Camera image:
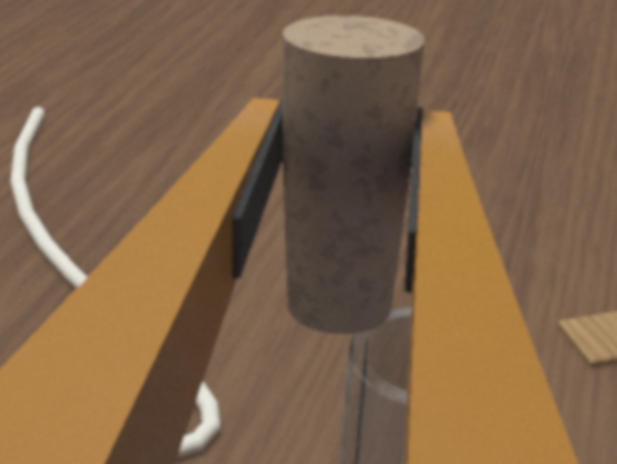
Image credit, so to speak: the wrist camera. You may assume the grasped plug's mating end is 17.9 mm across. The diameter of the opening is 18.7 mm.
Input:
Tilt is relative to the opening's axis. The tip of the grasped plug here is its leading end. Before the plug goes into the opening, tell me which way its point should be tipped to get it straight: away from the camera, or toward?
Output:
Away
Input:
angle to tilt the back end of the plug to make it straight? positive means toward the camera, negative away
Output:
+5°
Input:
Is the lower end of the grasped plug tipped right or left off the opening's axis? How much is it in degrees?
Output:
Right, 1°
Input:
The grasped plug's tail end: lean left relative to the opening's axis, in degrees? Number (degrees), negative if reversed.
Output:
+1
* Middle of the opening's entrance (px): (426, 352)
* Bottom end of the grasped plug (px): (339, 305)
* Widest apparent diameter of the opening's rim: 125 px
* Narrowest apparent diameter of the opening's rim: 78 px
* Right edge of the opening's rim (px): (488, 359)
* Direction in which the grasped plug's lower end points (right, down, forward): [-0.05, 0.93, 0.36]
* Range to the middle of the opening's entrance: 16.3 cm
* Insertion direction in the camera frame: [-0.07, 0.90, 0.43]
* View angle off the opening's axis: 52°
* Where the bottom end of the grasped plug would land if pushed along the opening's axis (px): (336, 342)
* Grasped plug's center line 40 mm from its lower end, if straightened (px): (358, 56)
